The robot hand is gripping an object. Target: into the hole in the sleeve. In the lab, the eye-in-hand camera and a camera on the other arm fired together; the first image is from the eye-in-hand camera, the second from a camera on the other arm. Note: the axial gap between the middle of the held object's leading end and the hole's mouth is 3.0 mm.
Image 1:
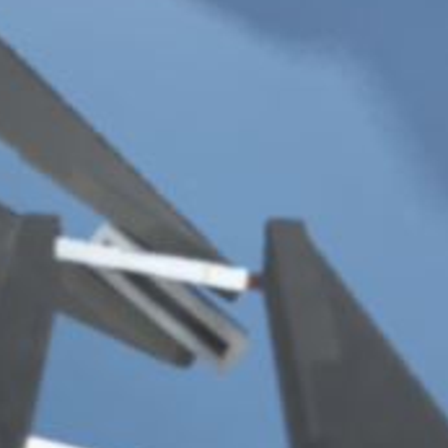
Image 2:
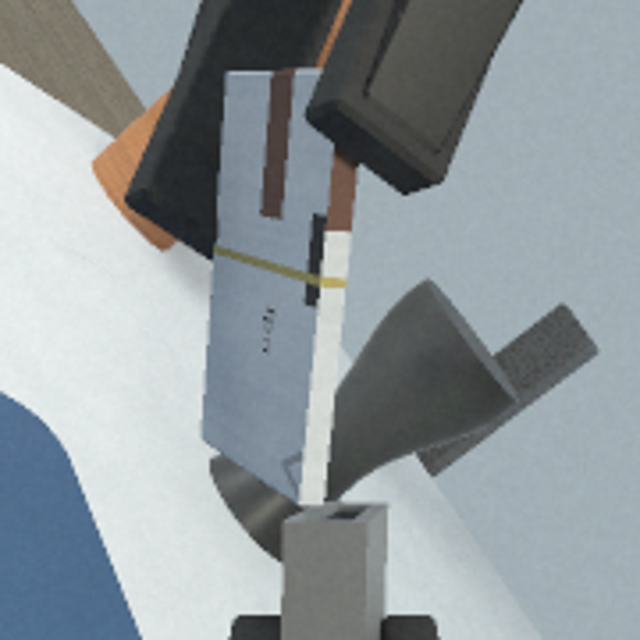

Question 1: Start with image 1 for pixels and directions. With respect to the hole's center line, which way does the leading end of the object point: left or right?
Right
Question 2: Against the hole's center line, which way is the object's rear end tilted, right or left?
Left
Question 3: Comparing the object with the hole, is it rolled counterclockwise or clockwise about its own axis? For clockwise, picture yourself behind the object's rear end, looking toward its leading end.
Counterclockwise
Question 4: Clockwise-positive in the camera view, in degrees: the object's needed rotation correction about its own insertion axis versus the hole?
29.9°
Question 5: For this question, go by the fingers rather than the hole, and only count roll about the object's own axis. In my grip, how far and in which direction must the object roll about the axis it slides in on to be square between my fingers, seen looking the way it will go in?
8.9° counterclockwise
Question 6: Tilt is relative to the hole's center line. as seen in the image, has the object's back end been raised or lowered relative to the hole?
it's been raised.
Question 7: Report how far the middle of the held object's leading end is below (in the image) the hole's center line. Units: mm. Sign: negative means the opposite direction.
-4.3
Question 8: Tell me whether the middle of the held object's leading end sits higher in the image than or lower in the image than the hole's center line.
Higher
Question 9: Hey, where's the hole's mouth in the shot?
[163, 299]
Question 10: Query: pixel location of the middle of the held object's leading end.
[207, 270]
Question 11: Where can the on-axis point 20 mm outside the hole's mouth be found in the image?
[151, 306]
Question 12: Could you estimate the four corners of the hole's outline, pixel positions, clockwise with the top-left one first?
[106, 241], [231, 345], [221, 358], [95, 253]
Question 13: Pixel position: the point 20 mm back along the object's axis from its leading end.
[172, 266]
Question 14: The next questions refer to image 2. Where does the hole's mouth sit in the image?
[342, 511]
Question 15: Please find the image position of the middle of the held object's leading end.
[256, 471]
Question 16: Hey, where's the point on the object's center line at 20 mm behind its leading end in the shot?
[277, 230]
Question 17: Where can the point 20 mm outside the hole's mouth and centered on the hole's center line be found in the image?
[348, 266]
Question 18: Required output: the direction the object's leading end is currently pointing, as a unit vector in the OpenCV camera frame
[-0.10, 0.94, 0.33]
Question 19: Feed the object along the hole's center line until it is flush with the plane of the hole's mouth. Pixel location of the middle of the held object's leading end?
[256, 506]
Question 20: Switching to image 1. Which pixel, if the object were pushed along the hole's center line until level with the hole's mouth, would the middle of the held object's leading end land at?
[208, 270]
